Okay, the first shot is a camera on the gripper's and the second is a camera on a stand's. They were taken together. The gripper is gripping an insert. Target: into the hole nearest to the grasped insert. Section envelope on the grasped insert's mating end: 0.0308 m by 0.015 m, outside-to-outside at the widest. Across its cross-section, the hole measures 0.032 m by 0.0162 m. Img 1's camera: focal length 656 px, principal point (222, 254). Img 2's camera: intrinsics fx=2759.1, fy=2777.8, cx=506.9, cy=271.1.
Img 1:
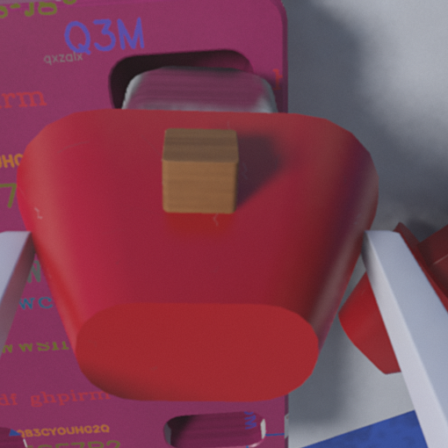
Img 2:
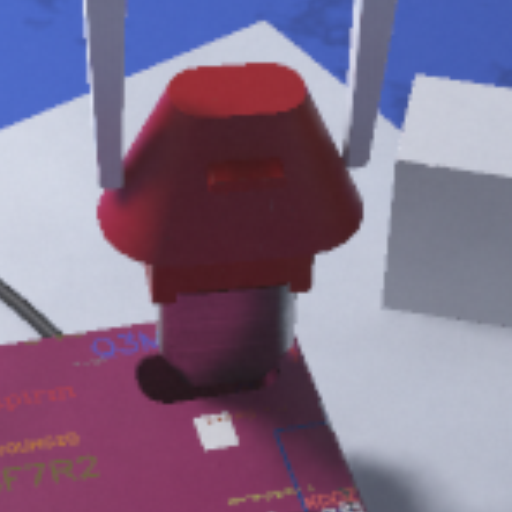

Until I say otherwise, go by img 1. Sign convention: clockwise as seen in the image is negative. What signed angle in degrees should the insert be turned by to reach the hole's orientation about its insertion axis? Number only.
5
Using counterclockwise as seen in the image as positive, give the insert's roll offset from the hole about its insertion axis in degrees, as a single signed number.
-5
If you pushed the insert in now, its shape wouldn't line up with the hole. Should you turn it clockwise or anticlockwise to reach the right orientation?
Turn it anticlockwise.
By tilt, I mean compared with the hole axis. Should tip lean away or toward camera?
away
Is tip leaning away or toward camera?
toward
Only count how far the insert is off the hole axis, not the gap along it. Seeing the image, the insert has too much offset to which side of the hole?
The right
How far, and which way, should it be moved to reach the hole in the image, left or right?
3.9 mm left
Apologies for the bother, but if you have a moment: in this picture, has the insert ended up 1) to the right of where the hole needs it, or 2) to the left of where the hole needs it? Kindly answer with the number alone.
1
